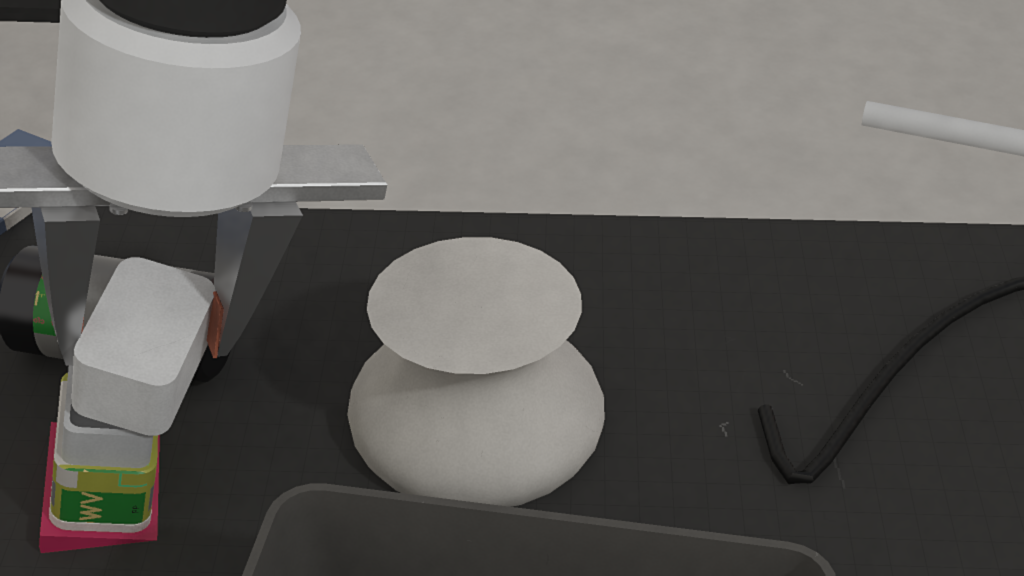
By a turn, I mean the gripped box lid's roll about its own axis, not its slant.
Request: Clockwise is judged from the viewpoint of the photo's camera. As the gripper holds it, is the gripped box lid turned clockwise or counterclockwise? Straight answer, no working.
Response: Clockwise
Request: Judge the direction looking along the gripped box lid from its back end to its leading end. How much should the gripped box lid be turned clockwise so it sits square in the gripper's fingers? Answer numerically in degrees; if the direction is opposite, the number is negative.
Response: -30
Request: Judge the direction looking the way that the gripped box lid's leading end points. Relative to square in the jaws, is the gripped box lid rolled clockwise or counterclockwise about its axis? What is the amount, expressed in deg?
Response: 30 deg clockwise
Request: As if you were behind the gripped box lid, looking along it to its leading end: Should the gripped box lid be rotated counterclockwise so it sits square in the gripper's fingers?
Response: Yes
